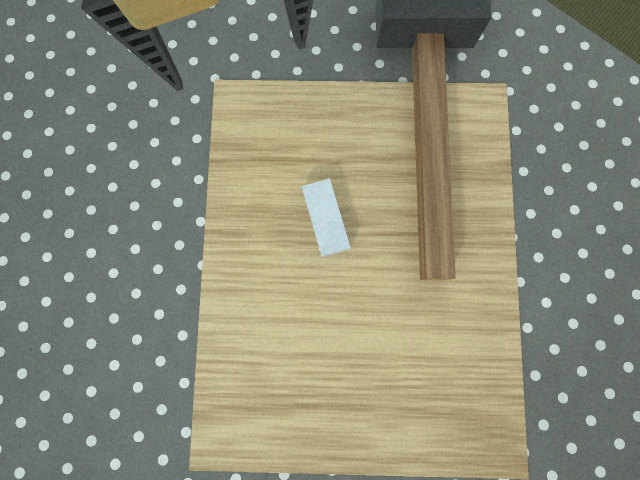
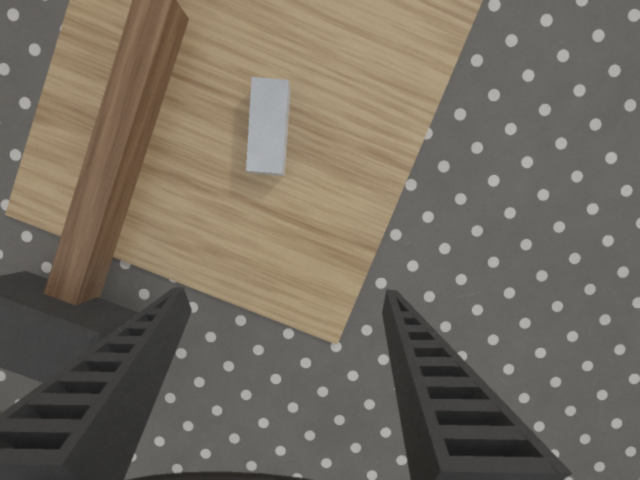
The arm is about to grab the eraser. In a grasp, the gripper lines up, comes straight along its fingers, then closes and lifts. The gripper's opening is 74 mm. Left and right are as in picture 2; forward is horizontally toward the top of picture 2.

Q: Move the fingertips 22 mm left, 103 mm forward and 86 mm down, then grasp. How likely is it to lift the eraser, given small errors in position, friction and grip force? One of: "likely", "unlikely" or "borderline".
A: borderline

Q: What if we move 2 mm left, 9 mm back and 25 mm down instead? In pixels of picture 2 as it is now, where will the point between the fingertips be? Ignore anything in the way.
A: (287, 302)

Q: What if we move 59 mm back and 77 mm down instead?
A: (301, 353)

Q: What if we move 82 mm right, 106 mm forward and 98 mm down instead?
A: (423, 105)

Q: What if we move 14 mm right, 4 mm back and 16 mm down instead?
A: (321, 298)
